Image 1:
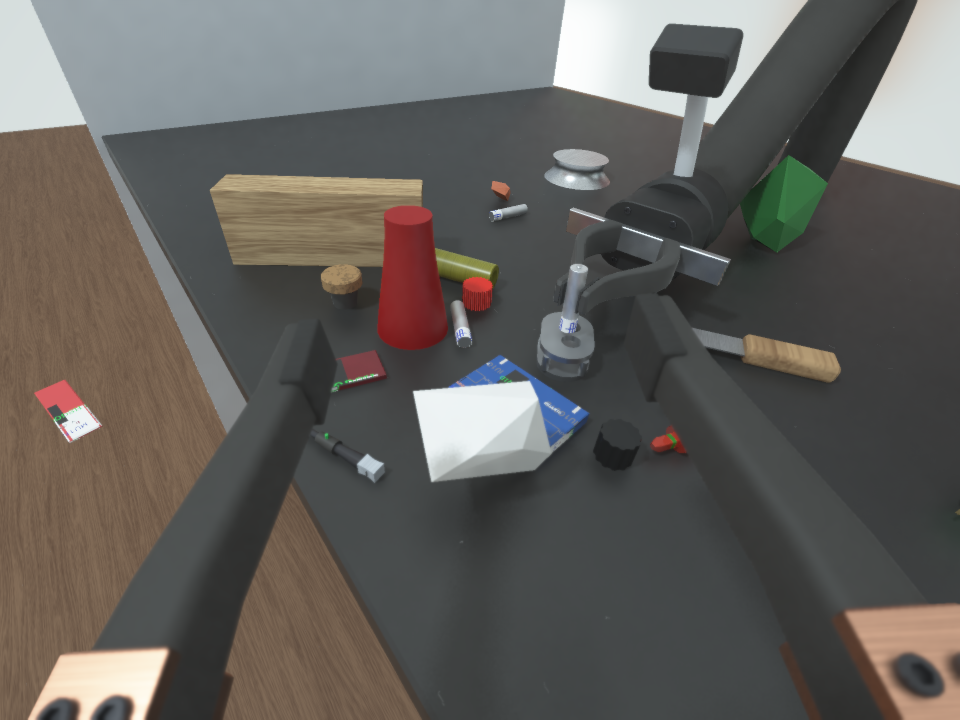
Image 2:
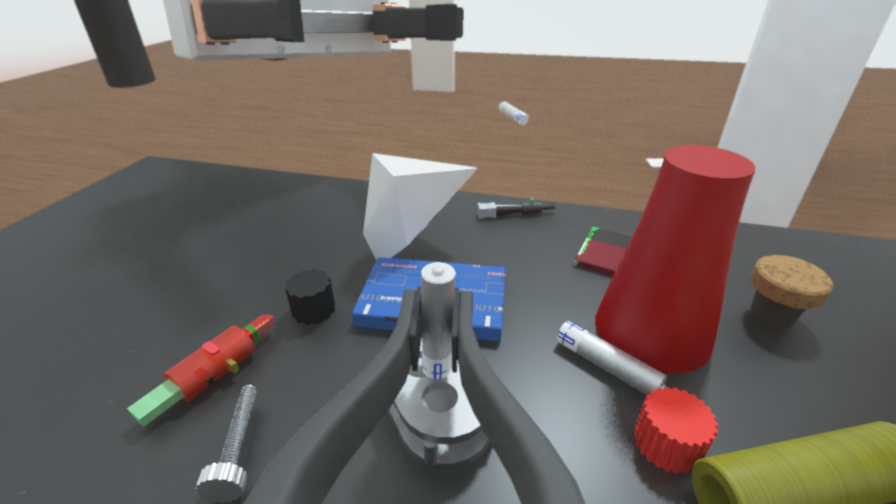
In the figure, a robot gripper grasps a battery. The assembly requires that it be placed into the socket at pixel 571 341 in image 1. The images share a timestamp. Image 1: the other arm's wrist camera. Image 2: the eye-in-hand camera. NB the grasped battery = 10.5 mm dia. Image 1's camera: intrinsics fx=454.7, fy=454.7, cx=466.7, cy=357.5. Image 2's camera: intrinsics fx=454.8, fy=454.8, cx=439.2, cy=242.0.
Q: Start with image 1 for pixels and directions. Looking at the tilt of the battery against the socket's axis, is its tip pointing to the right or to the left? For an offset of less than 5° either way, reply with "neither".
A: neither

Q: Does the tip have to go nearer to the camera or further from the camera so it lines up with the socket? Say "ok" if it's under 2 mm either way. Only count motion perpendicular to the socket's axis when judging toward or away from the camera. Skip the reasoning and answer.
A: Nearer

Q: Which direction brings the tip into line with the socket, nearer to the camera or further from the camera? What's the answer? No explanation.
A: Nearer

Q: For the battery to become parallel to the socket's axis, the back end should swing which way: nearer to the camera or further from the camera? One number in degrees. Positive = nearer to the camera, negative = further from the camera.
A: 1

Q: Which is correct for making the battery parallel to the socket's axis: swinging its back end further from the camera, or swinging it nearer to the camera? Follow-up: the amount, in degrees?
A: 1° nearer
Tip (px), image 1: x=567, y=328
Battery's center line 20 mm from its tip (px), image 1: x=572, y=302
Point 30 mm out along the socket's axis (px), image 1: x=580, y=302
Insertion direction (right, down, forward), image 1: [-0.04, 0.76, 0.64]
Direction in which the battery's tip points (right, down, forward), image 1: [-0.02, 0.78, 0.63]
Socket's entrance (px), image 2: x=420, y=363
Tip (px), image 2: x=436, y=368
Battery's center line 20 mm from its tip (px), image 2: x=437, y=328
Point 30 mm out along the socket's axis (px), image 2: x=416, y=303
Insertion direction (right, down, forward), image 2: [0.02, 0.83, 0.56]
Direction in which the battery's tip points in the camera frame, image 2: [-0.01, 0.83, 0.56]
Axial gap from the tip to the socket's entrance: 0.39 cm
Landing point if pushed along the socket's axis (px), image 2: x=436, y=375
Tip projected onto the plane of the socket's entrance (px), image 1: x=566, y=333
